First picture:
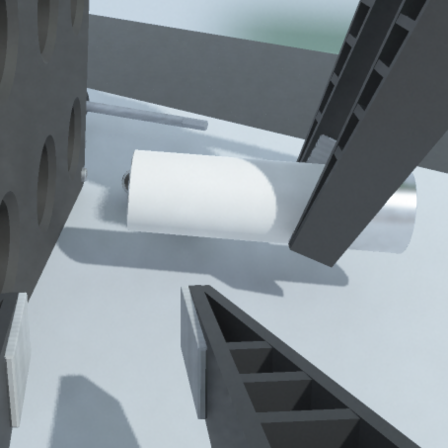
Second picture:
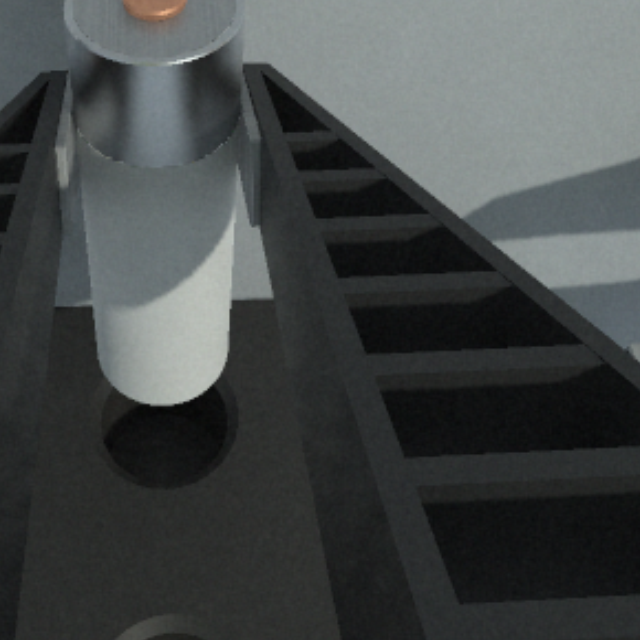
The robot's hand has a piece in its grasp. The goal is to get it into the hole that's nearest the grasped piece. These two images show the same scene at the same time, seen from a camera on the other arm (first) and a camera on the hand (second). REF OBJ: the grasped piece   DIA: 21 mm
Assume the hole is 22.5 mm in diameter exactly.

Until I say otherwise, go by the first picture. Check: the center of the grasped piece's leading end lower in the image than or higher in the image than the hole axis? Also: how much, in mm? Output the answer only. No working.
higher, 0.4 mm
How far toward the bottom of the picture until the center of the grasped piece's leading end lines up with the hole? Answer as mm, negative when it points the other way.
+0.4
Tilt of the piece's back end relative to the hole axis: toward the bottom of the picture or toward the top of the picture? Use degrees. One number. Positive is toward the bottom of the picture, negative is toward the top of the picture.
0
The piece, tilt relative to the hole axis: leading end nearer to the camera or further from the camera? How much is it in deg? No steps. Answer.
0 deg
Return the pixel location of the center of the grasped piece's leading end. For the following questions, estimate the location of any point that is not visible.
(130, 190)
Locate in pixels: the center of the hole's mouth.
(47, 185)
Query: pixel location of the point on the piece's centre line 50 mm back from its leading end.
(325, 206)
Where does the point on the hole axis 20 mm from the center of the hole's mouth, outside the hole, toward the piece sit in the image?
(122, 191)
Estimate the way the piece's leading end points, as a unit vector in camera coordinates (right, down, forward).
[-0.99, -0.09, 0.08]
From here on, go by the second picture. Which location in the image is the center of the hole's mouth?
(164, 414)
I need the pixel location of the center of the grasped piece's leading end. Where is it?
(162, 345)
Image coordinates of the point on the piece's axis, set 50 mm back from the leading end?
(157, 125)
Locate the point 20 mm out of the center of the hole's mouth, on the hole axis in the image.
(162, 350)
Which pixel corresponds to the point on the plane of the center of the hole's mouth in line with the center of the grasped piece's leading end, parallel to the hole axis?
(164, 416)
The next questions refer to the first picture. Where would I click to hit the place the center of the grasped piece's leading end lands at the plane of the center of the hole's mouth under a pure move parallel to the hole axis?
(47, 183)
